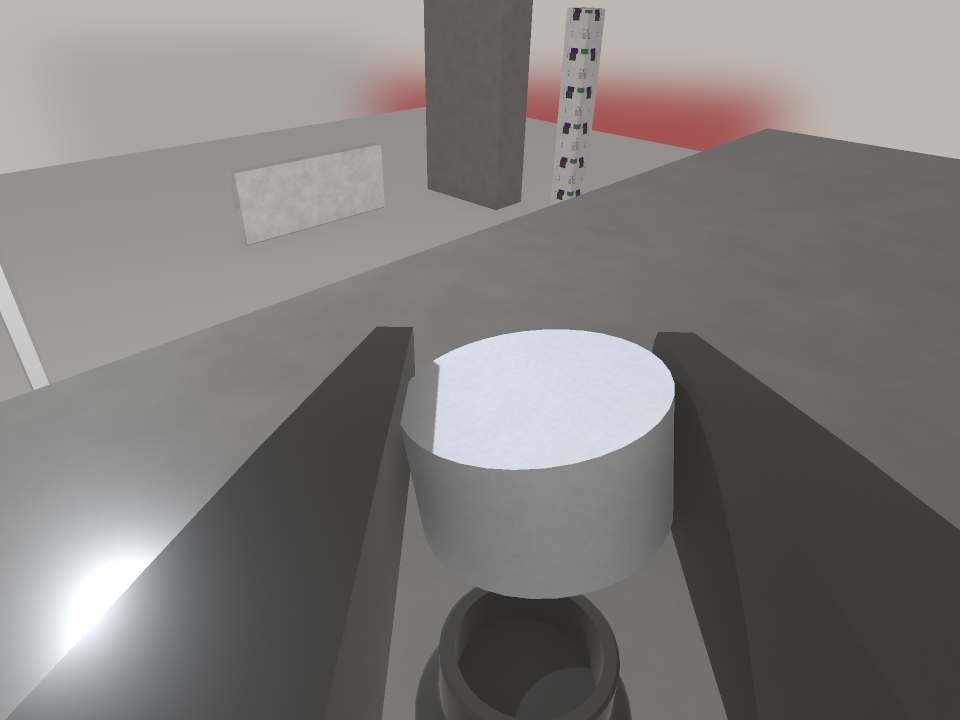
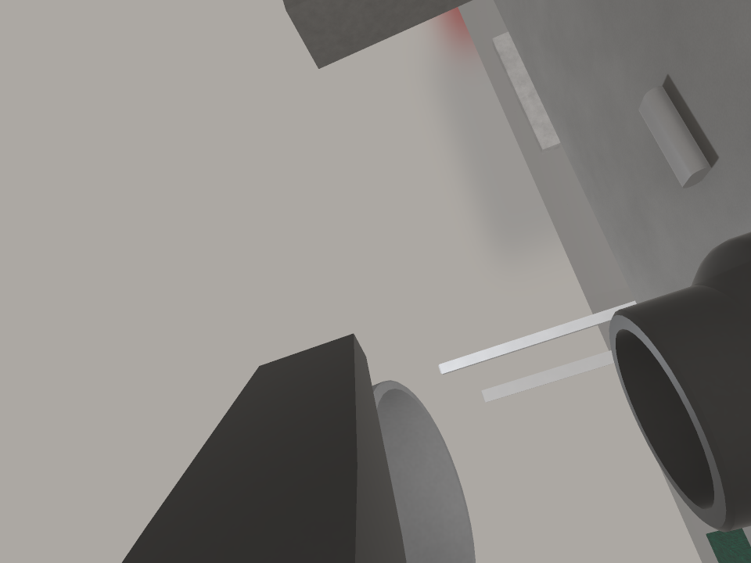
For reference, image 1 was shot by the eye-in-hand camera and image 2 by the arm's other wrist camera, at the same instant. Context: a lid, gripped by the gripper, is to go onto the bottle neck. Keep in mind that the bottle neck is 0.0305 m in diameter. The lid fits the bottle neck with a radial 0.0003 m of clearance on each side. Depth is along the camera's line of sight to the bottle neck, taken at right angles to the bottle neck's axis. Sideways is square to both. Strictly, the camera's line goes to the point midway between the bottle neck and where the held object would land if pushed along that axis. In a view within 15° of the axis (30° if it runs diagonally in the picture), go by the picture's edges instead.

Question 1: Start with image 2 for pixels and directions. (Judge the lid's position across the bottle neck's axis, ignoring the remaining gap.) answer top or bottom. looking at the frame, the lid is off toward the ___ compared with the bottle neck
bottom
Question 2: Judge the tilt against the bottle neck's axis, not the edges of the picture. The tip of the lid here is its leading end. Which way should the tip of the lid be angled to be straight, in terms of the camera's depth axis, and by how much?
Away from the camera, 10°
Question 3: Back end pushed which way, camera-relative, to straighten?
Toward the camera.
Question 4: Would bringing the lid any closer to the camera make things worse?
Yes
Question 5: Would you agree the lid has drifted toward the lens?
Yes
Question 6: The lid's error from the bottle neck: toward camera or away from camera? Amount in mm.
Toward camera, 0.7 mm.
